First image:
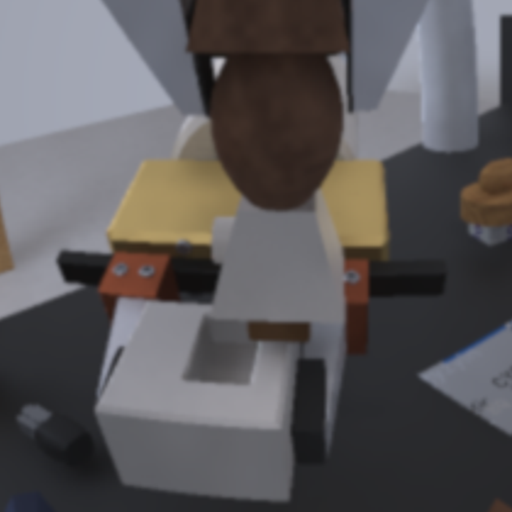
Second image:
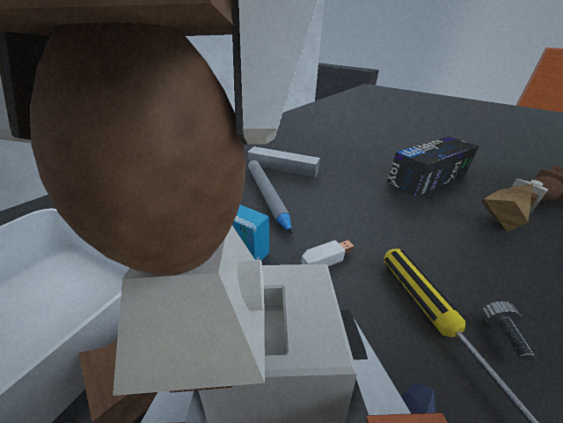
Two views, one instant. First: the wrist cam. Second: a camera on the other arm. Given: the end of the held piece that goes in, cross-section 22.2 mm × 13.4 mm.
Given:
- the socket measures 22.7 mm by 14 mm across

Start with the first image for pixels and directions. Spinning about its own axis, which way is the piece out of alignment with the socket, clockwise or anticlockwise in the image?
It's out anticlockwise.
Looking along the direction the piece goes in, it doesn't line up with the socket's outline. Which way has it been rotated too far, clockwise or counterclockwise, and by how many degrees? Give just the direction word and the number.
counterclockwise 2
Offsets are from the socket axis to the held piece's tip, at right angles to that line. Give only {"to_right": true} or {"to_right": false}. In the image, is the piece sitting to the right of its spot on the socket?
{"to_right": true}
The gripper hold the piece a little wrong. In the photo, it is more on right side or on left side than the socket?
Right side
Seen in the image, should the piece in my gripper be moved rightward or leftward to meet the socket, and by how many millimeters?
Leftward, 14 mm
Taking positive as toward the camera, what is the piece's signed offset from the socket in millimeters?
-7 mm
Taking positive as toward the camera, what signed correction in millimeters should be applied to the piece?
+7 mm
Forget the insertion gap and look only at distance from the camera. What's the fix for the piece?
Move it toward the camera.
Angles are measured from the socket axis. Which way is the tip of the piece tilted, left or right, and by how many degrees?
Left, 2 degrees
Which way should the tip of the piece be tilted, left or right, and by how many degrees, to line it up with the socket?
Right, 2 degrees
